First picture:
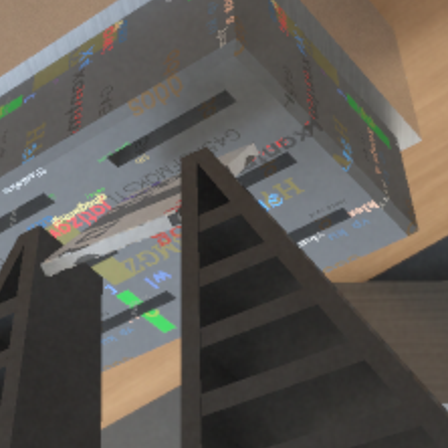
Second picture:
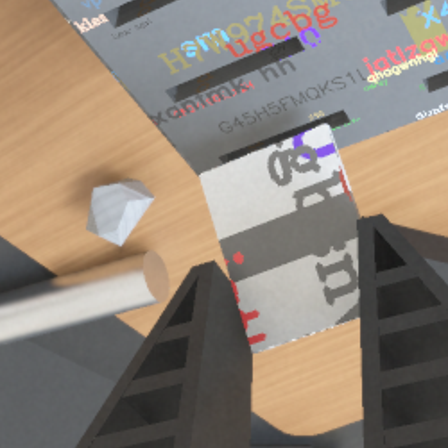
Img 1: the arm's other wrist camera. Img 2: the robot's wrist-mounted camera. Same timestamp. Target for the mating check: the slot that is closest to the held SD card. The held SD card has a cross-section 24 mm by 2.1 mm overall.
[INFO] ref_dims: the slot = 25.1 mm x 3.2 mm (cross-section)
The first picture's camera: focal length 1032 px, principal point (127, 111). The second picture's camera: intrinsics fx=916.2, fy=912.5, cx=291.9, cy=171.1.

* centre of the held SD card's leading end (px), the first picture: (194, 173)
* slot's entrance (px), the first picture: (169, 130)
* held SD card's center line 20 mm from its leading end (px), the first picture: (144, 215)
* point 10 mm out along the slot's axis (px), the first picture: (169, 173)
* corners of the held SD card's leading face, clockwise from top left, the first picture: (133, 192), (253, 142), (259, 153), (138, 203)
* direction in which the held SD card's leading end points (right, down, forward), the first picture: [0.42, -0.25, 0.87]
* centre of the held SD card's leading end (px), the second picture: (263, 149)
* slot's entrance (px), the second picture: (283, 139)
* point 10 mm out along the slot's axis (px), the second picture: (282, 179)
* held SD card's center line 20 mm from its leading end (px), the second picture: (298, 260)
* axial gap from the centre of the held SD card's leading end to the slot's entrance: 0.68 cm
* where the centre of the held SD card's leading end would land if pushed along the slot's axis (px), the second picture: (264, 123)
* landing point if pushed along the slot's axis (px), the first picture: (193, 144)
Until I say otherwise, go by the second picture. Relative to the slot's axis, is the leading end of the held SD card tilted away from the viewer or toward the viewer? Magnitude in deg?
toward, 30°
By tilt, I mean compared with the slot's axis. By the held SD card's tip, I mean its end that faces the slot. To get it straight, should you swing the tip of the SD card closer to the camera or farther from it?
farther
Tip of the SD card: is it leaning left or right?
Left.
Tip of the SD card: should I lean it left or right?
Right.
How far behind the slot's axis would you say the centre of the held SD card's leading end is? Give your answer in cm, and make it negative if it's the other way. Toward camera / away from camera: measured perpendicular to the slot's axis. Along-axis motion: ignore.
-0.39
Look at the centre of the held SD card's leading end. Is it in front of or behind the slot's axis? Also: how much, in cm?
in front, 0.39 cm
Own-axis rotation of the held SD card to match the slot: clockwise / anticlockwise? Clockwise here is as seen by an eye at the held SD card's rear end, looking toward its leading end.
anticlockwise
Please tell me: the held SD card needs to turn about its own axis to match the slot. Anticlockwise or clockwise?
anticlockwise
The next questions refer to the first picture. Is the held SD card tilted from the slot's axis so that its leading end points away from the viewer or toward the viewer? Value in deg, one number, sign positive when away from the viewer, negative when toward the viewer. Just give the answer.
+27
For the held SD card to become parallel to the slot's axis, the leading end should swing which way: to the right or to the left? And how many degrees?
left, 22°
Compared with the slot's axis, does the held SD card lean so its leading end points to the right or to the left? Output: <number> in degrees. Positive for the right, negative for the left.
+22
